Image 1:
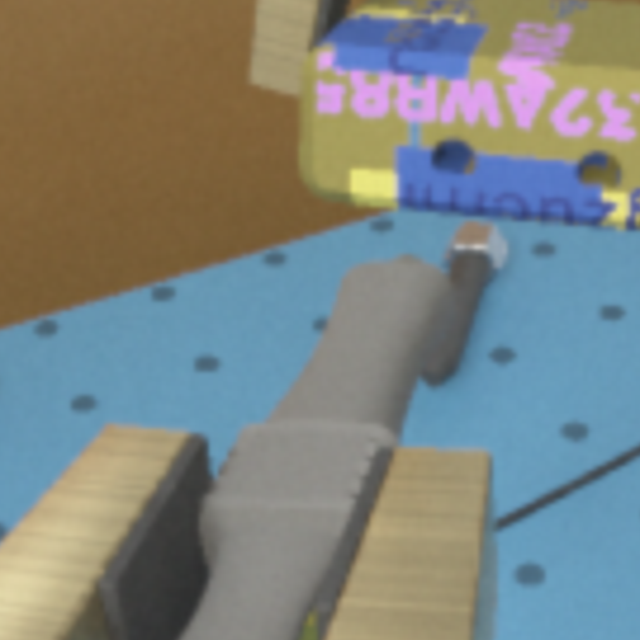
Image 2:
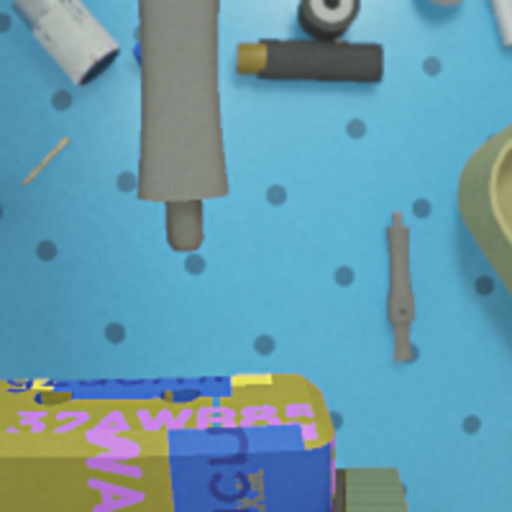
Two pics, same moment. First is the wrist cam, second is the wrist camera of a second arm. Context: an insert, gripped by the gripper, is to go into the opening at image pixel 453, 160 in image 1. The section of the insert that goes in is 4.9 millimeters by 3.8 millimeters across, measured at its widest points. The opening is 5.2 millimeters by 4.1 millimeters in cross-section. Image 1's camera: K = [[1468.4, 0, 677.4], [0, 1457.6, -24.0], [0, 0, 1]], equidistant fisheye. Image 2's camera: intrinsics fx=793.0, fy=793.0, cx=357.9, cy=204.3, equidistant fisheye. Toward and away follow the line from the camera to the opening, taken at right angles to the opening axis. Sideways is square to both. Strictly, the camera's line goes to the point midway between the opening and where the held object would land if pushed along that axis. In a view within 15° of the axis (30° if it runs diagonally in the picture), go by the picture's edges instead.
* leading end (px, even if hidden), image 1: [410, 271]
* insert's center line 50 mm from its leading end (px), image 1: [289, 533]
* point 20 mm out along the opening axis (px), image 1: [420, 224]
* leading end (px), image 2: [185, 248]
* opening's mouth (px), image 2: [180, 394]
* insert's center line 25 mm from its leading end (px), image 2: [179, 50]
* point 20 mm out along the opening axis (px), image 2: [170, 241]
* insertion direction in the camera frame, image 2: [-0.01, 0.98, 0.20]
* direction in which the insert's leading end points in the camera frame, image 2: [0.00, 0.98, 0.21]
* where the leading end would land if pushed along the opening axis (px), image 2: [192, 373]
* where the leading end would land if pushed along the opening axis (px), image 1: [439, 213]
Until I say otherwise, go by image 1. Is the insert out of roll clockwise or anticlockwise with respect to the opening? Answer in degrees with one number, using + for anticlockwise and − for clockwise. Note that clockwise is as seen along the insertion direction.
+7
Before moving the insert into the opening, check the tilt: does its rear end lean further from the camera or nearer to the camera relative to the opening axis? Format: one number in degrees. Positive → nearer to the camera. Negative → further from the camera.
0
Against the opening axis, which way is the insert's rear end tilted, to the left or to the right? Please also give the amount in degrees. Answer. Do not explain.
0°
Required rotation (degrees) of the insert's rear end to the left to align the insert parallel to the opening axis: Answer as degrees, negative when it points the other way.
0
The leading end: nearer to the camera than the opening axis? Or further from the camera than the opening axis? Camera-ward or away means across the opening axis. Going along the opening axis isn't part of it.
further
